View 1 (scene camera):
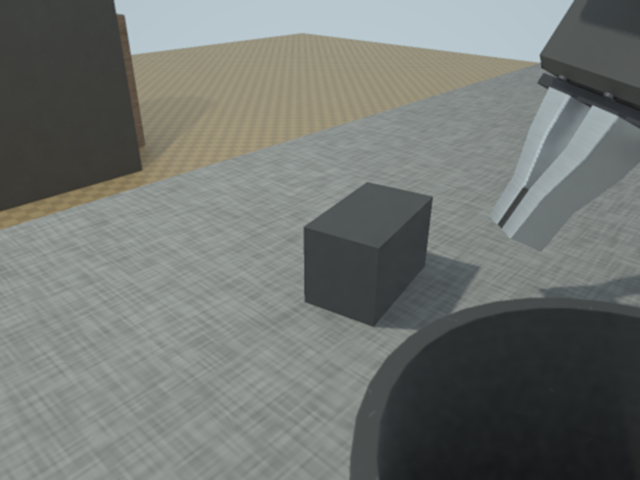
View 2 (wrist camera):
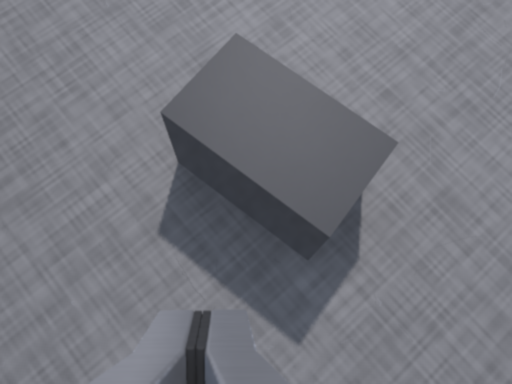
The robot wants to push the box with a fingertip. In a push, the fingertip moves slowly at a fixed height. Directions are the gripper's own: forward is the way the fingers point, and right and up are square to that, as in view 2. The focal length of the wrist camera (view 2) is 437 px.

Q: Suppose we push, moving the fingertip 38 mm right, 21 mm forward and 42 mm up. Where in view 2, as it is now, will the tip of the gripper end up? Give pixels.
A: (325, 182)

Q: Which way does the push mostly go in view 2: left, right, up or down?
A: up

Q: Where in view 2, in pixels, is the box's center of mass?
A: (274, 153)

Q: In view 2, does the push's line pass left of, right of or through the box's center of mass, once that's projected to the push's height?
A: Right of it

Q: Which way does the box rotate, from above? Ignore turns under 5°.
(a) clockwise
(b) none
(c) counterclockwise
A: c

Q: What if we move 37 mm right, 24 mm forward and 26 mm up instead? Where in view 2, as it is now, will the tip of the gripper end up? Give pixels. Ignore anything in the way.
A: (320, 231)

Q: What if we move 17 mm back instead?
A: (197, 376)

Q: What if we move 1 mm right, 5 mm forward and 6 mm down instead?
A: (206, 352)

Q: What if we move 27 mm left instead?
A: (106, 341)
